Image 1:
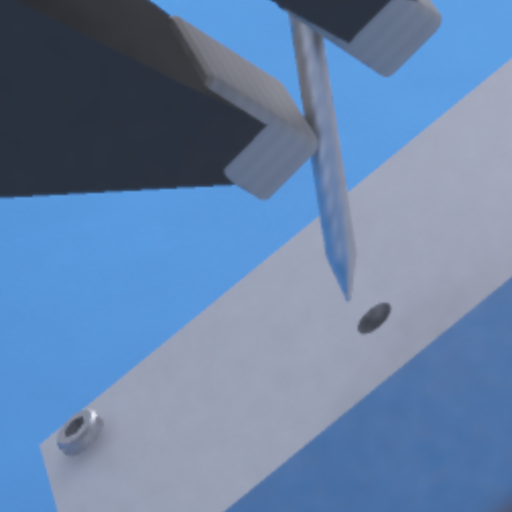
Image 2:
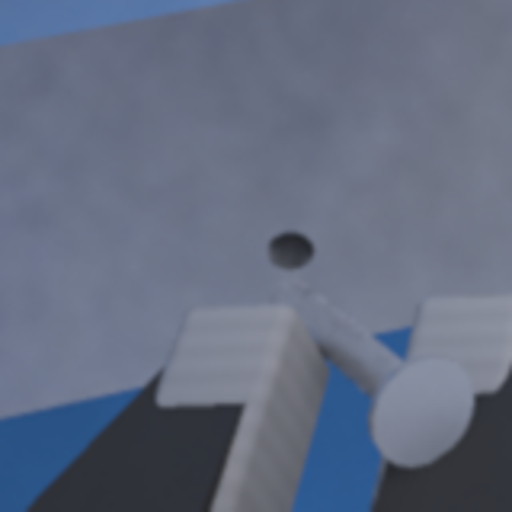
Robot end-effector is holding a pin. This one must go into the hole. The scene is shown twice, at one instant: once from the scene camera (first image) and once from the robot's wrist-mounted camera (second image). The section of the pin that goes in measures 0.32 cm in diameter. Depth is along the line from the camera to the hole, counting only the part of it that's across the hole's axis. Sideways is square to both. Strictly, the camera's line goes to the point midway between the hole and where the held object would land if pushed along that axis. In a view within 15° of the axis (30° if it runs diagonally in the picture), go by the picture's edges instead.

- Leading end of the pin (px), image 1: (348, 300)
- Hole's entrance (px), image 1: (374, 318)
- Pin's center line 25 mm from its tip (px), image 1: (311, 62)
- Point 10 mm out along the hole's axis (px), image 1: (316, 253)
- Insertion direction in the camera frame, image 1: [0.61, 0.72, 0.34]
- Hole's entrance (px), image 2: (290, 251)
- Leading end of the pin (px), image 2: (275, 285)
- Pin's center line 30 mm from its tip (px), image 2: (379, 374)
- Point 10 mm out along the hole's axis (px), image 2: (265, 323)
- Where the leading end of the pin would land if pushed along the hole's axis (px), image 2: (284, 258)
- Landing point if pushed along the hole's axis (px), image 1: (370, 325)
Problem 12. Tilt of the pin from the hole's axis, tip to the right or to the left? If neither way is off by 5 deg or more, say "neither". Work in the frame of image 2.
Left
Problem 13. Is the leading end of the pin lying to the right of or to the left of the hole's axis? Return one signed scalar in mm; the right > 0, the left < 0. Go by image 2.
-0.3
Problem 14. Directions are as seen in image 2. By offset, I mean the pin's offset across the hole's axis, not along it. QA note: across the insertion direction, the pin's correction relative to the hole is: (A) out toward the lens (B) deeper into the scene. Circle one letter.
A
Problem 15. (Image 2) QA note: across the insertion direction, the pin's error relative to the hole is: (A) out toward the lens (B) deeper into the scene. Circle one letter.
B
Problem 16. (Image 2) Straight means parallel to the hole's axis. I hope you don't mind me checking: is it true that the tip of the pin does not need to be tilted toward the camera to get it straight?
No
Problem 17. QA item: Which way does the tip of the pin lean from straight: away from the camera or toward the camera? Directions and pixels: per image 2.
The tip leans 30° away from the camera.
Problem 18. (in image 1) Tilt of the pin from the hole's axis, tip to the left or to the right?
Left
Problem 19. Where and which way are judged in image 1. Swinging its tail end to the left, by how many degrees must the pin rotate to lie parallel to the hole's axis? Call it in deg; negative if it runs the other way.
32
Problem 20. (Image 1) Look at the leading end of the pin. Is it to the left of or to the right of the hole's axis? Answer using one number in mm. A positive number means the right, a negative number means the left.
-0.8
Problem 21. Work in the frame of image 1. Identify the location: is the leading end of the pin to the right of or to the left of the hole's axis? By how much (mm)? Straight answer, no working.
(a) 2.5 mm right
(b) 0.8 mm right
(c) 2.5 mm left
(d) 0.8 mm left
d
